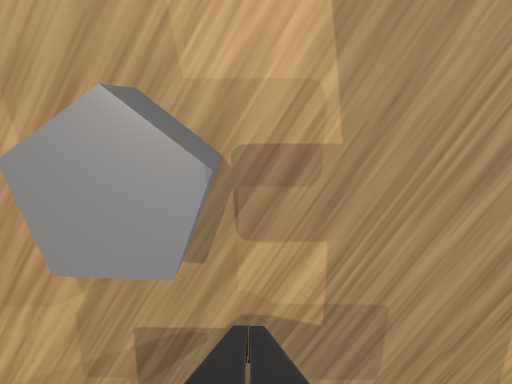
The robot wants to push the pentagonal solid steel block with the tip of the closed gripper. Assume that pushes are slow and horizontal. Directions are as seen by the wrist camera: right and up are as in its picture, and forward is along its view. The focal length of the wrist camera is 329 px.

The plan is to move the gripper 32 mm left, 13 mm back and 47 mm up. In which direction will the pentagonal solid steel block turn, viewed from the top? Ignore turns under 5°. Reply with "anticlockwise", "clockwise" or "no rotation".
no rotation

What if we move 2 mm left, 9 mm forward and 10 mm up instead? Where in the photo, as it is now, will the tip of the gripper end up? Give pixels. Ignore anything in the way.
(244, 296)
